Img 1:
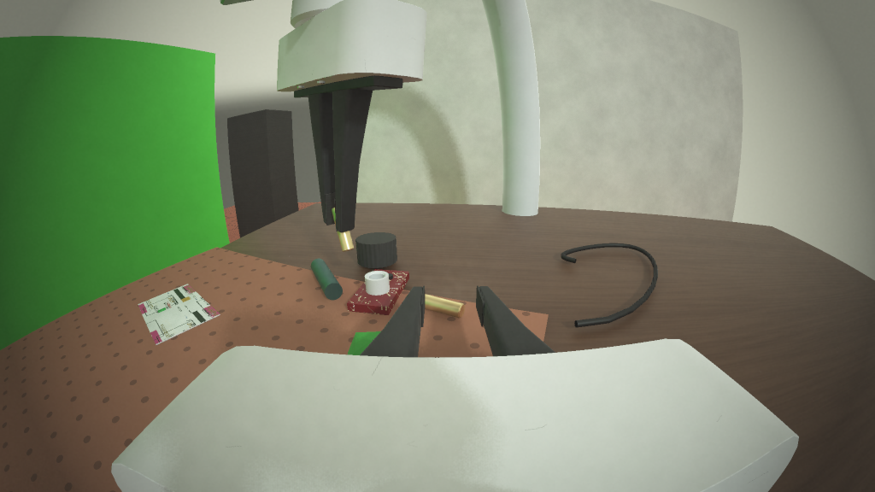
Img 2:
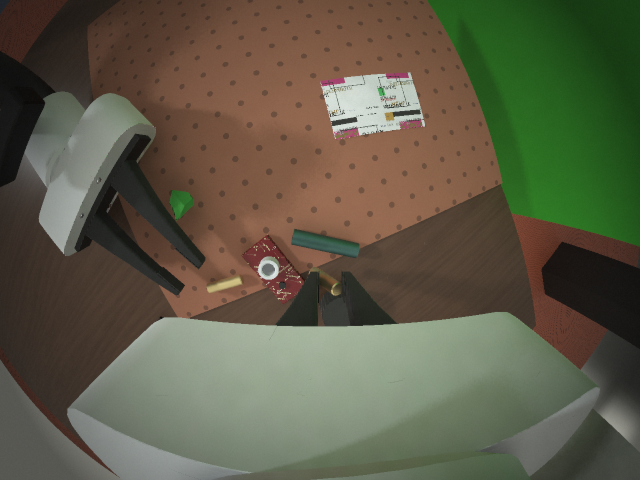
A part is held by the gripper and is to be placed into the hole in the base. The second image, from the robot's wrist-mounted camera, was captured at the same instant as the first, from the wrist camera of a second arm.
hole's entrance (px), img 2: (268, 270)
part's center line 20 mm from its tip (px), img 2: (327, 282)

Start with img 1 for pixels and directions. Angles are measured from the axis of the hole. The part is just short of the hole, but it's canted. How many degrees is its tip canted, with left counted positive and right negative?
-10°

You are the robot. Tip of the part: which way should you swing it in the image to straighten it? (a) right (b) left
b
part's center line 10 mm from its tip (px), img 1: (344, 237)
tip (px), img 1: (348, 250)
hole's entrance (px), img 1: (376, 275)
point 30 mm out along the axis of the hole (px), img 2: (264, 284)
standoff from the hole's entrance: 9.3 mm
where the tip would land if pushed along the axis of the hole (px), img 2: (312, 268)
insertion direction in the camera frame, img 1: [0.01, 0.95, 0.32]

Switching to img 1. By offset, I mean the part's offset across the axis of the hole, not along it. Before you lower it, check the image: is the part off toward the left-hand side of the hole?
Yes
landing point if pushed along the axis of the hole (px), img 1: (349, 262)

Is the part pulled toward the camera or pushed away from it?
pushed

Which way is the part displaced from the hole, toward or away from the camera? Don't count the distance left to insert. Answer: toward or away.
away
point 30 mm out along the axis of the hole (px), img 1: (373, 232)
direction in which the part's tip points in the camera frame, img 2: [-0.48, -0.22, 0.85]

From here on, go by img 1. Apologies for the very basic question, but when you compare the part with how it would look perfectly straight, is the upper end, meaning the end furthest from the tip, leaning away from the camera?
Yes
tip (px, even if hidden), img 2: (313, 272)
